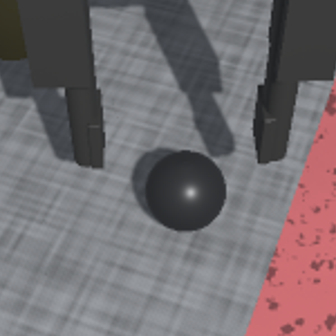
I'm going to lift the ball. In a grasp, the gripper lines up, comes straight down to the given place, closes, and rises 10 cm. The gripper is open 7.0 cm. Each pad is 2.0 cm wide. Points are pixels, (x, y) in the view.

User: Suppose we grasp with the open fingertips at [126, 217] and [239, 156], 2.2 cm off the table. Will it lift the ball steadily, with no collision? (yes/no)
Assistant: yes
